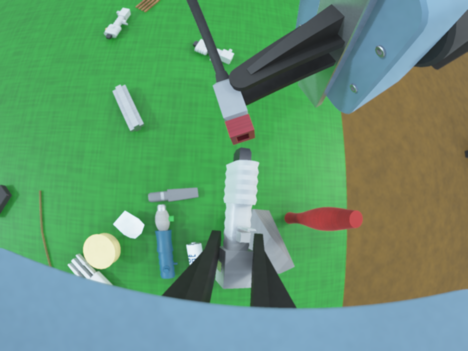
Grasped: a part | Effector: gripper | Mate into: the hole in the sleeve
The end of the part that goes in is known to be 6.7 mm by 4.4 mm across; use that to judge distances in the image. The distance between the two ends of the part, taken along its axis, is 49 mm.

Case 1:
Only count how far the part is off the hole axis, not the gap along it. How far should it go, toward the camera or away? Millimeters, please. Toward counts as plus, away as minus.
-4 mm

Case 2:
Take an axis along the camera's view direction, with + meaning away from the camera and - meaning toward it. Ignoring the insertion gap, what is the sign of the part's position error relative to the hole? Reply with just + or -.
-

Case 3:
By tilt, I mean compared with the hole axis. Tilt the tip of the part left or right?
Left

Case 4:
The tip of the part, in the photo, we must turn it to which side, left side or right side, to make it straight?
left

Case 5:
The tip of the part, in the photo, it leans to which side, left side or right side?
right

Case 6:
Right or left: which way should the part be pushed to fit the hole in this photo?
It should be pushed to the right.

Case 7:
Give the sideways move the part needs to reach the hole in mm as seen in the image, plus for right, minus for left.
+1 mm
